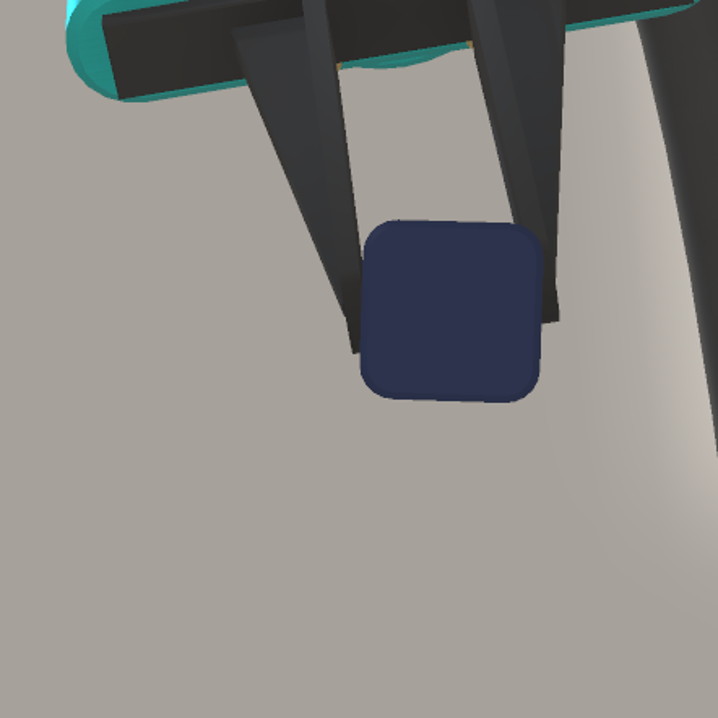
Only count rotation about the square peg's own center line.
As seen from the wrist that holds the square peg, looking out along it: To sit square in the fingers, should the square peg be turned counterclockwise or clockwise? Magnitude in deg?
Clockwise, 10.9 degrees
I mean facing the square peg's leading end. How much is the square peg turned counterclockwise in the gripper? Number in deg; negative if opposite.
-10.9
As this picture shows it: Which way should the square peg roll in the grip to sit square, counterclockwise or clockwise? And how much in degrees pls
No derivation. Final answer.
Counterclockwise, 10.9 degrees
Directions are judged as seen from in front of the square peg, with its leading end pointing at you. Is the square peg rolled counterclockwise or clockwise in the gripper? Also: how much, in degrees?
Clockwise, 10.9 degrees
